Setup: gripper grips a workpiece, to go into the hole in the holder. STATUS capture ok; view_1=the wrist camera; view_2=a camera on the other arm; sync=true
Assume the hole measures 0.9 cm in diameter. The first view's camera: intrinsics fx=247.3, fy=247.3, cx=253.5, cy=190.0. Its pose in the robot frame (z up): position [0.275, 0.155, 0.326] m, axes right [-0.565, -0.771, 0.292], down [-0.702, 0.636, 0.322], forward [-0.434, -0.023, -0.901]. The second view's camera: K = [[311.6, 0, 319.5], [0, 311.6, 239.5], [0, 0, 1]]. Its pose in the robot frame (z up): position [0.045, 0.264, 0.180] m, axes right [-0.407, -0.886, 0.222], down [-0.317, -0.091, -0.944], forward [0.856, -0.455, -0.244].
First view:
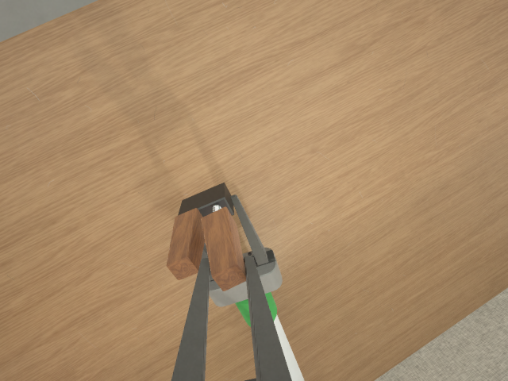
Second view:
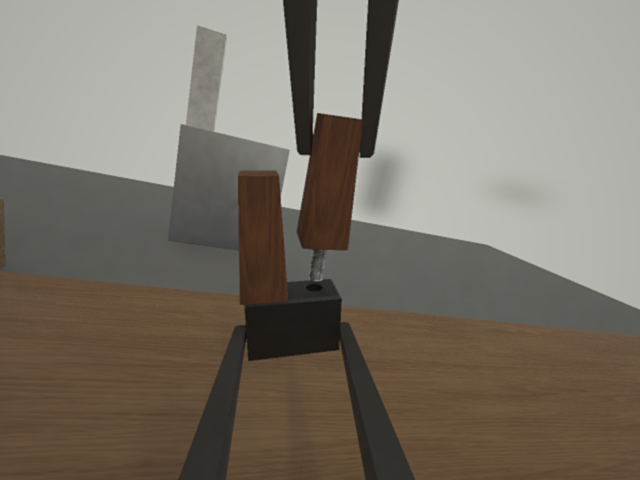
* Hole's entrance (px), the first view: (217, 211)
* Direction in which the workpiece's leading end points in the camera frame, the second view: [-0.13, 0.92, 0.38]

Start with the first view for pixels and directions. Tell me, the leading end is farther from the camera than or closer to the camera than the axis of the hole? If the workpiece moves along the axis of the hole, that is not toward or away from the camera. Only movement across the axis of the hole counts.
Closer

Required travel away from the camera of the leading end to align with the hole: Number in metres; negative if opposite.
+0.0048
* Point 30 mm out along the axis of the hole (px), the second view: (315, 234)
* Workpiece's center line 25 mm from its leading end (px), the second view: (321, 236)
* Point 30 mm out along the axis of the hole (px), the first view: (216, 230)
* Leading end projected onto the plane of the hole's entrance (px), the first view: (216, 206)
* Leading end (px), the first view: (216, 208)
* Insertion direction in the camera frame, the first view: [-0.11, -0.45, 0.88]
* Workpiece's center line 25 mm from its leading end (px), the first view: (219, 224)
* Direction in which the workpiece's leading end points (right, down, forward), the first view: [-0.23, -0.46, 0.86]
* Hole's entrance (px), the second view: (314, 287)

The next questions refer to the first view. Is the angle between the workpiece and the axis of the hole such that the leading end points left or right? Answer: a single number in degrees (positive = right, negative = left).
-7

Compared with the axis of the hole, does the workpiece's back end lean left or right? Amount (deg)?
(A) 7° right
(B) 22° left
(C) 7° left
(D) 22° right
A
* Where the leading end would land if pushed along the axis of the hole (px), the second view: (315, 283)
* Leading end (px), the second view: (315, 278)
